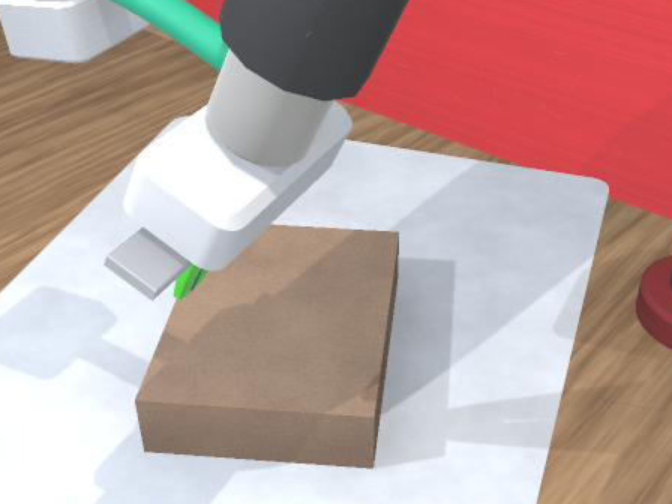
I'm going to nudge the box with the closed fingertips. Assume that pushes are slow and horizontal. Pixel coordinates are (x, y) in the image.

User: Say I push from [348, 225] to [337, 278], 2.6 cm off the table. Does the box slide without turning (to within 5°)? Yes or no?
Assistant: No
